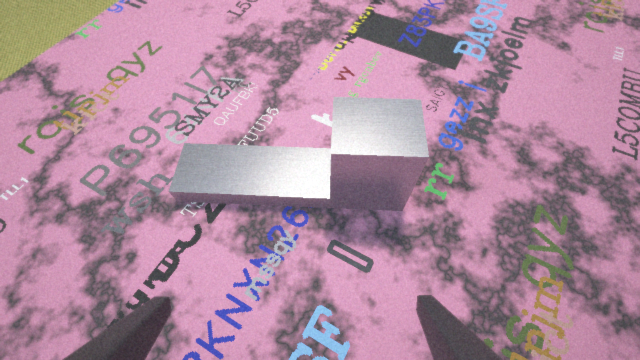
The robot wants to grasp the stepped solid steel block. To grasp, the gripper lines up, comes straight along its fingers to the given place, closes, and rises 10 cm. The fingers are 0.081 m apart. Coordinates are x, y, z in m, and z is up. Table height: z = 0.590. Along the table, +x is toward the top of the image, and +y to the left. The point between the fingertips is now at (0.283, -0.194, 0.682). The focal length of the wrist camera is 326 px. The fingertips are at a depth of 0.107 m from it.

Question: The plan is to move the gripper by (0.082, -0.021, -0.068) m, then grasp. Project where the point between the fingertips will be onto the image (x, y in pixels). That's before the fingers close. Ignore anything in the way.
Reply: (340, 185)

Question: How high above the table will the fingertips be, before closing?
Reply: 0.024 m

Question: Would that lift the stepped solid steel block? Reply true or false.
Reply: false

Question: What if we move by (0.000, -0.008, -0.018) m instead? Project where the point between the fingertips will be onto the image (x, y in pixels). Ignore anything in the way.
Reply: (318, 312)

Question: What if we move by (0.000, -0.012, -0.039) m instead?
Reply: (328, 319)

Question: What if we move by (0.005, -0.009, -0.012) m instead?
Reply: (321, 295)

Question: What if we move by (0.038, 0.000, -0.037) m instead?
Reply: (302, 235)
